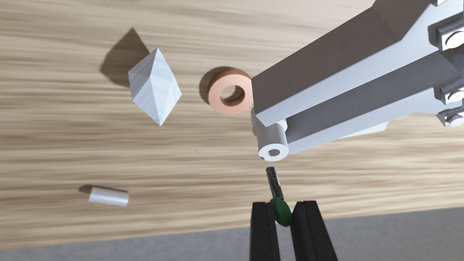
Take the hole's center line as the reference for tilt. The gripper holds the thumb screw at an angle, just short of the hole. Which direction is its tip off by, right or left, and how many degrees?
Left, 6 degrees
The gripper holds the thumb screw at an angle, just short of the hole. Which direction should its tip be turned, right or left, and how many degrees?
Right, 6 degrees
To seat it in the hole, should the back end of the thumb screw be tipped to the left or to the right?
left
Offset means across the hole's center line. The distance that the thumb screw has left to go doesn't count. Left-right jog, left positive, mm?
-2 mm
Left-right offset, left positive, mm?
2 mm
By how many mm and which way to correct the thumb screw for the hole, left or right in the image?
2 mm right
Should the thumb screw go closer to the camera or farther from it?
Closer
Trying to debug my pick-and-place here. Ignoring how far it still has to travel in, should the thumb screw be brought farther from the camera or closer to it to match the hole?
Closer
